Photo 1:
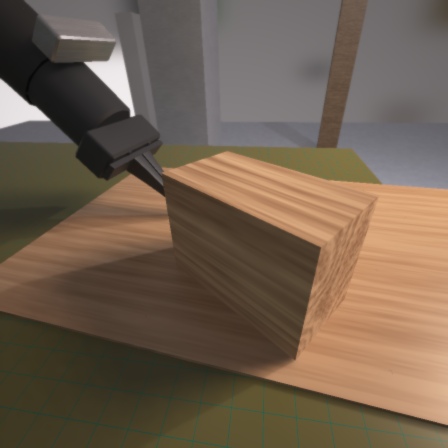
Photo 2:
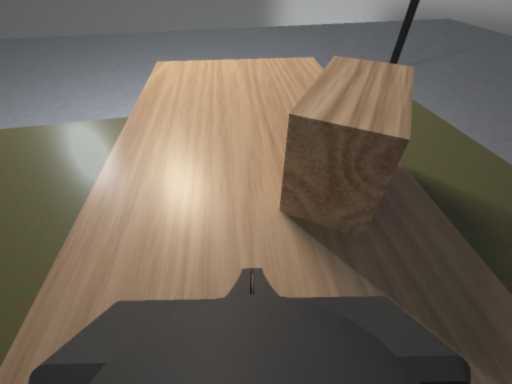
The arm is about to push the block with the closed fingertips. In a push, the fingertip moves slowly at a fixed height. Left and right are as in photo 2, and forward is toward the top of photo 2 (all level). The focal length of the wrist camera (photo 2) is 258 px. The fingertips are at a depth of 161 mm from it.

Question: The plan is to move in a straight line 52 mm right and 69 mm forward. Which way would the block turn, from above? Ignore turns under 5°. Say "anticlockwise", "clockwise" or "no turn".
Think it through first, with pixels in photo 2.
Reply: The push goes from (252, 272) to (316, 195).
In photo 2, it goes mostly up.
The center of mass is at (346, 138). Projected to the push's height, it's at (337, 171).
The push's line passes through the center of mass.
Pushing up, through the center of mass, slides it with almost no turn.
Answer: no turn
